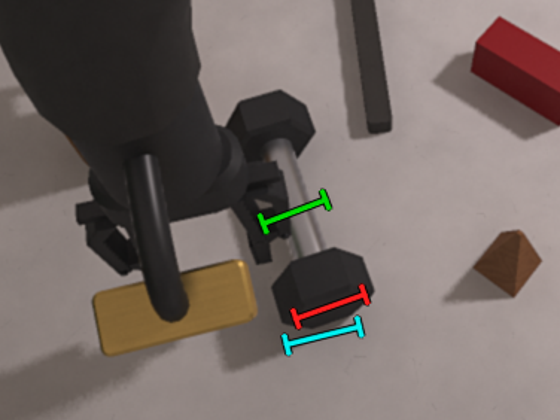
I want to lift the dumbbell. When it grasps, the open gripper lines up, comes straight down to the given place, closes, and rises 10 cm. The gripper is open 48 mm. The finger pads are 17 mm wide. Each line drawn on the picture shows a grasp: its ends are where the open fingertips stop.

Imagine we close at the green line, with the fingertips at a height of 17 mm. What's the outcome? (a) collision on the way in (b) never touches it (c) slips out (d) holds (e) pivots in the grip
d
